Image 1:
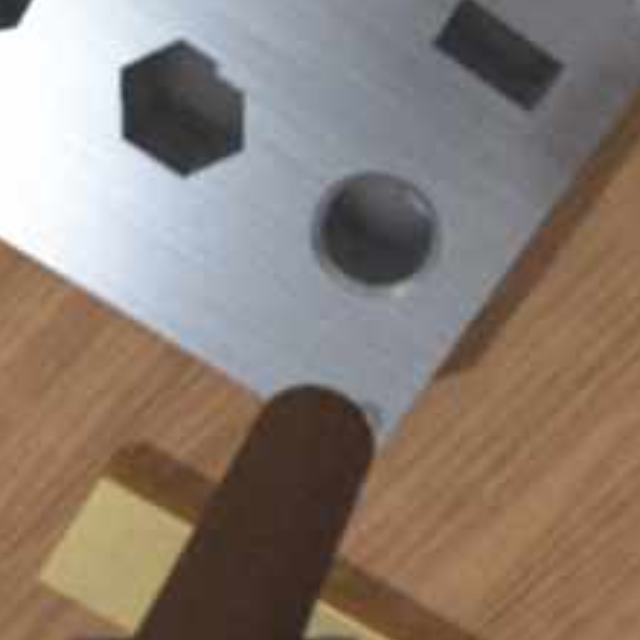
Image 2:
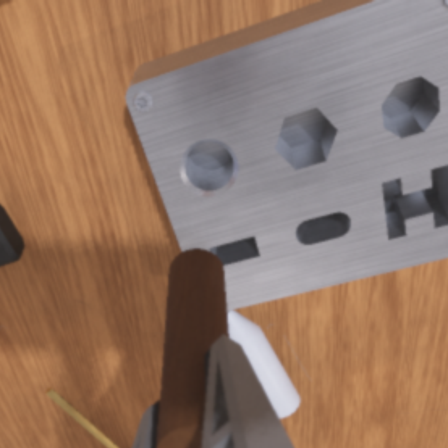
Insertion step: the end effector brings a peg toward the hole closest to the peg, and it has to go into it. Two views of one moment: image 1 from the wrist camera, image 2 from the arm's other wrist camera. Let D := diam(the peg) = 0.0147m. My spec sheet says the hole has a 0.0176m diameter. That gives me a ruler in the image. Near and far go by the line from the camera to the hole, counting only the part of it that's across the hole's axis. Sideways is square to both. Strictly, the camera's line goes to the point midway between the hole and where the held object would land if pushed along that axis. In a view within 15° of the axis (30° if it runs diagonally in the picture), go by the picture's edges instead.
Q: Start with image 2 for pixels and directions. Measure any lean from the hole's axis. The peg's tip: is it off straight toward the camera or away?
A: Away, by 2°.

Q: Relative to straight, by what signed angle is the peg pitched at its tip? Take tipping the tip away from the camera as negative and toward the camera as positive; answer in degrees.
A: -2°

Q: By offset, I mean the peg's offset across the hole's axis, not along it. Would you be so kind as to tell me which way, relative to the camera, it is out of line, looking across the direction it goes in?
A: Toward the camera

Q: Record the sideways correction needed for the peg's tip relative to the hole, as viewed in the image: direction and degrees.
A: Right, 2°

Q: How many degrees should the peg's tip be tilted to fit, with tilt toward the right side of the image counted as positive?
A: 2°

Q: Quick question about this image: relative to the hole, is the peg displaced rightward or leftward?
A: It's displaced leftward.

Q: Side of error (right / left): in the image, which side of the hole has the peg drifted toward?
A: Left
